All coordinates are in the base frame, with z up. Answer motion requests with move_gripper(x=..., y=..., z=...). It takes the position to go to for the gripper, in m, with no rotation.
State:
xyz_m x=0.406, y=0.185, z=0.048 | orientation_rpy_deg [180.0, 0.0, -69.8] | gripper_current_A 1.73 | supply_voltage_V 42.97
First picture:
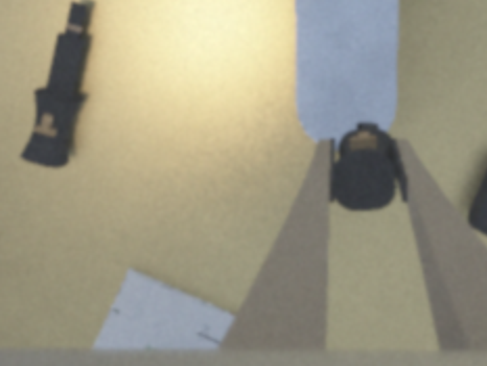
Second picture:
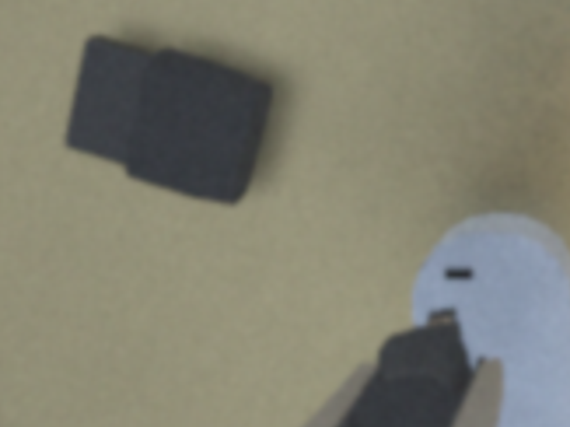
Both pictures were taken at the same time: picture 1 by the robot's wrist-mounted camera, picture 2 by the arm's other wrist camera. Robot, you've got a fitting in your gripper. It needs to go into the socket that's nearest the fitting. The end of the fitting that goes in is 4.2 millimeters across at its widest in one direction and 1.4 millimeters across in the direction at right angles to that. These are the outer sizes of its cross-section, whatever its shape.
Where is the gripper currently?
x=0.406, y=0.185, z=0.048
